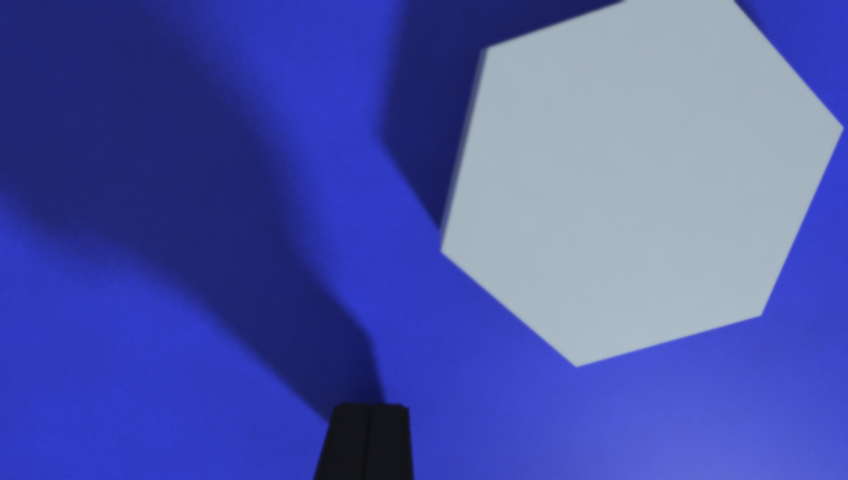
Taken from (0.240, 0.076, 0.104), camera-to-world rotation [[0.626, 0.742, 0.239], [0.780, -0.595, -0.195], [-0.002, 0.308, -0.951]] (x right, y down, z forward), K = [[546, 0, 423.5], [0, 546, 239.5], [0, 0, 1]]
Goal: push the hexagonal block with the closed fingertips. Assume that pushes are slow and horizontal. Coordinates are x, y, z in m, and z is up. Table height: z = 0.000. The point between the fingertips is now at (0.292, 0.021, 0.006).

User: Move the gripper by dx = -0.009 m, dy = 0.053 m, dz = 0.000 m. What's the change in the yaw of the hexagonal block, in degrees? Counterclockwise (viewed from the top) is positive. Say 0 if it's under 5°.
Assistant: 0

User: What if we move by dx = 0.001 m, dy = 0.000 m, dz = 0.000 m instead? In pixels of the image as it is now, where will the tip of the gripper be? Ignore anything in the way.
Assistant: (375, 437)
